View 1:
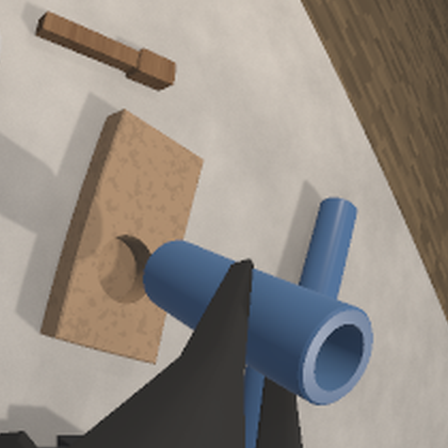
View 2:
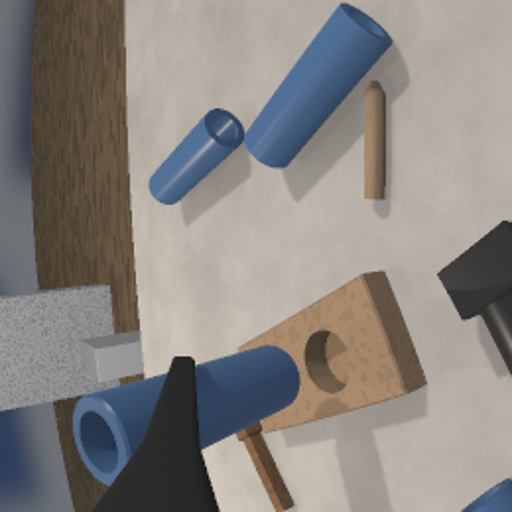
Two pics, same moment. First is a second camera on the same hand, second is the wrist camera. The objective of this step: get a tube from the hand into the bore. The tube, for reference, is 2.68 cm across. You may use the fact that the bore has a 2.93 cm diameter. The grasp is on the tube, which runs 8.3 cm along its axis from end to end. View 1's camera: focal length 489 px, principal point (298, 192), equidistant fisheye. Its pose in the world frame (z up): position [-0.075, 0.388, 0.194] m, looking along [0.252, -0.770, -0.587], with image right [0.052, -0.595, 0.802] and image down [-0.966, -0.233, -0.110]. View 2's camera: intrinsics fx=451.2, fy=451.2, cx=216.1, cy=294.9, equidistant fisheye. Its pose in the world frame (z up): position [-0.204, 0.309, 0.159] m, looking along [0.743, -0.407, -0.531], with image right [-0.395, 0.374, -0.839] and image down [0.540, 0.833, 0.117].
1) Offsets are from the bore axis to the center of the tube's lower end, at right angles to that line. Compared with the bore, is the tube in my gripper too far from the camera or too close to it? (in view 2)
It's too close to the camera.
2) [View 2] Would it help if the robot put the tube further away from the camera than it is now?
Yes
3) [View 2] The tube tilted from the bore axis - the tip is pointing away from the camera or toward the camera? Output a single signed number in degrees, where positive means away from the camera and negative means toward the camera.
17
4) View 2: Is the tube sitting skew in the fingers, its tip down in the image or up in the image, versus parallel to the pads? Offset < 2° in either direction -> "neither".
down
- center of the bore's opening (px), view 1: (126, 269)
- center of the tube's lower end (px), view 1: (175, 275)
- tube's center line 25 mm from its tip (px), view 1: (211, 294)
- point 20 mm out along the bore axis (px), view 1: (154, 269)
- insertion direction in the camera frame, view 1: [-0.80, 0.11, 0.59]
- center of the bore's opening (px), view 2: (326, 362)
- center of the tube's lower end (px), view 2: (271, 377)
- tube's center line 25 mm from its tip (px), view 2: (232, 393)
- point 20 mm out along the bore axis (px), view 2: (293, 371)
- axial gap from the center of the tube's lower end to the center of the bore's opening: 34 mm
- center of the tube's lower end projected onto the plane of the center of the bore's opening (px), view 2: (329, 360)
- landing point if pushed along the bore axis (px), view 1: (126, 274)
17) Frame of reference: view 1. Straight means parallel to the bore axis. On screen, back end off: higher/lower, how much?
Lower, 14°
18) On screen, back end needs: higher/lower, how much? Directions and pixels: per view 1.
Higher, 14°
